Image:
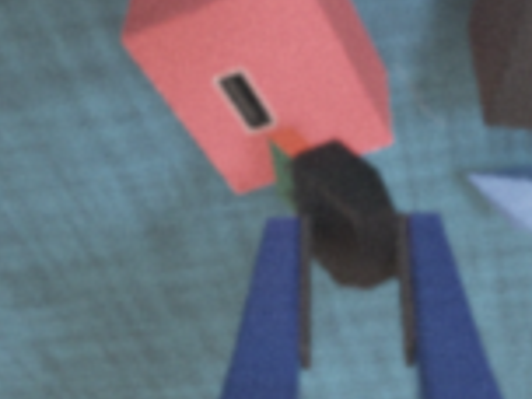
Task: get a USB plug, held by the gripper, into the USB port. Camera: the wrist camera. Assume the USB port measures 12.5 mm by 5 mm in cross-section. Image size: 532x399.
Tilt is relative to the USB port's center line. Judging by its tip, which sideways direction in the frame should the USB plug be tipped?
Right

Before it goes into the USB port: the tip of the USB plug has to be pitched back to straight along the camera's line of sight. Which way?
Toward the lens

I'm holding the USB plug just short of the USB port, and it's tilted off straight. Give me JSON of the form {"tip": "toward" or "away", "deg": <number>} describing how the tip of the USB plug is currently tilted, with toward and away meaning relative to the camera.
{"tip": "away", "deg": 17}

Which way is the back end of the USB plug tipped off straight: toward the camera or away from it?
The back end is tipped toward the camera.

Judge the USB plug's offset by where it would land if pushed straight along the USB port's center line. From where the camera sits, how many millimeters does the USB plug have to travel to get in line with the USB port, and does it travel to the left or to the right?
7 mm, to the left

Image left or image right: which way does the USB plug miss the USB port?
Image right

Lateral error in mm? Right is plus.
7 mm

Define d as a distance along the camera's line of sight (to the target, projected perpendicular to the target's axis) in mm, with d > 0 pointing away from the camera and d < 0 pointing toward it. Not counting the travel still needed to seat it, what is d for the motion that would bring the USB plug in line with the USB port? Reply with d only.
-3

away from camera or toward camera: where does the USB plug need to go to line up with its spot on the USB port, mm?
toward camera, 3 mm

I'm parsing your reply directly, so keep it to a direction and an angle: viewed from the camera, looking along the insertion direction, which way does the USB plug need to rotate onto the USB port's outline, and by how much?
counterclockwise 22°
